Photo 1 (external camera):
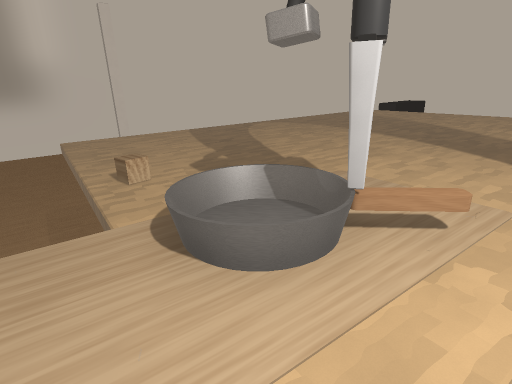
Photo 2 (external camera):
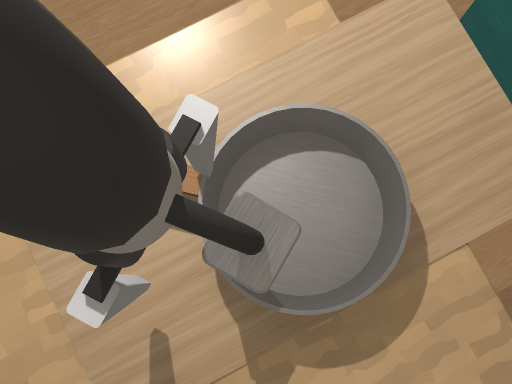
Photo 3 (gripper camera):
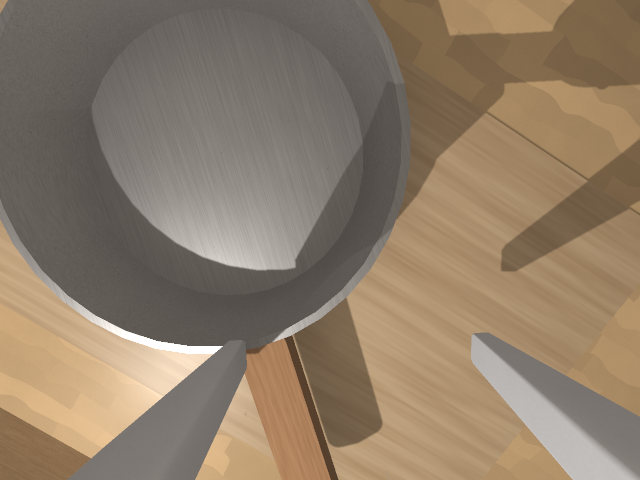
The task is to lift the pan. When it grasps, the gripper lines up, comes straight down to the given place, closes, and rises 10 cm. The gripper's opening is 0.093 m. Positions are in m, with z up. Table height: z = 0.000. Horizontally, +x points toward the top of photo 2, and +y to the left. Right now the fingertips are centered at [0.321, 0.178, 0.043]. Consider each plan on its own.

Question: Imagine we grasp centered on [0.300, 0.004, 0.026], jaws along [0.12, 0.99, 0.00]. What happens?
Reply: It swings in the fingers, since they grip too far from its center of mass.

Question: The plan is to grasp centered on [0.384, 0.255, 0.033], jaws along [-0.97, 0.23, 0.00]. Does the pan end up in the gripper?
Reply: No

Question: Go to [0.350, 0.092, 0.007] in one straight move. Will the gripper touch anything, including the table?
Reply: Yes.
